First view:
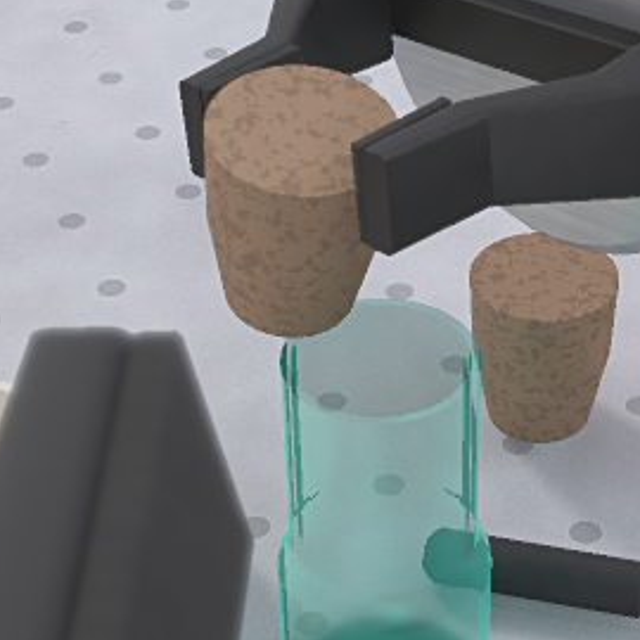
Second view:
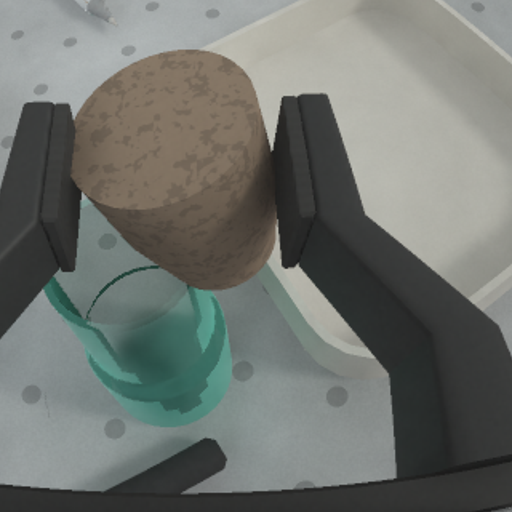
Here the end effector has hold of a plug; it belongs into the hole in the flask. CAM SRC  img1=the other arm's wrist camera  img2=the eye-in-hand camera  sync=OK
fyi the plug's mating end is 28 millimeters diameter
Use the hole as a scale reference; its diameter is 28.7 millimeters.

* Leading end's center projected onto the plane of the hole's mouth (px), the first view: x=290, y=306
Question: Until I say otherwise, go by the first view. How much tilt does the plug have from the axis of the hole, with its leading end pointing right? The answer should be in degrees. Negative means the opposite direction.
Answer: -5
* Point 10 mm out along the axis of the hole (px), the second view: x=106, y=231
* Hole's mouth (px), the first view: x=380, y=358
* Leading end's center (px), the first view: x=289, y=290
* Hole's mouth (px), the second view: x=117, y=256
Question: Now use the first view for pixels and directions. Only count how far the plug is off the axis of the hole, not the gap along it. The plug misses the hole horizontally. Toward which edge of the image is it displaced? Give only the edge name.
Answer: left
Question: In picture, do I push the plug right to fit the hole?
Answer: Yes
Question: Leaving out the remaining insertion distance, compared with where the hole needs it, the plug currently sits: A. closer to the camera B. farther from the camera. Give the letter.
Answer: B
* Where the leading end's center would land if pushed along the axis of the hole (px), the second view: x=221, y=247
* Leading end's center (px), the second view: x=220, y=239
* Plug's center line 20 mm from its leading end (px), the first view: x=297, y=200
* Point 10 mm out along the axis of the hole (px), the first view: x=379, y=308
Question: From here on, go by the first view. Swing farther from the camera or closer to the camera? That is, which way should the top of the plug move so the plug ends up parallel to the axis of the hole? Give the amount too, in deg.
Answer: 9 deg farther
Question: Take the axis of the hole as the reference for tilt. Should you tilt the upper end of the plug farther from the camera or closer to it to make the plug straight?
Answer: farther
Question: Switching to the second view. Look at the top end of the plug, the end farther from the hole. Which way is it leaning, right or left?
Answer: Left
